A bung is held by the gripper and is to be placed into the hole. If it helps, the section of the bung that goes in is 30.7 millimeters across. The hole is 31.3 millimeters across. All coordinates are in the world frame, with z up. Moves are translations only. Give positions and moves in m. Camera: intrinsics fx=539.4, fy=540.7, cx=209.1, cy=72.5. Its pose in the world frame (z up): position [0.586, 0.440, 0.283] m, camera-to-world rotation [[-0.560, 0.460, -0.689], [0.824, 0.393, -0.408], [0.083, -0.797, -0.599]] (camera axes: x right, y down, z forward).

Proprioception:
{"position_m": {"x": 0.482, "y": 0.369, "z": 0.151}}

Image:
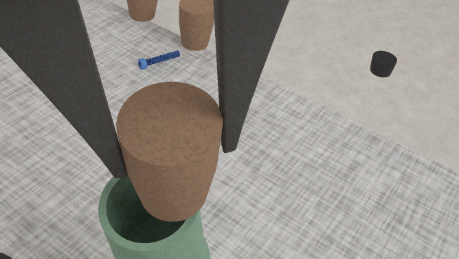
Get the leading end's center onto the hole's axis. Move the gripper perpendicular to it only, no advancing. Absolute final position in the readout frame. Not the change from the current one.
{"x": 0.489, "y": 0.362, "z": 0.149}
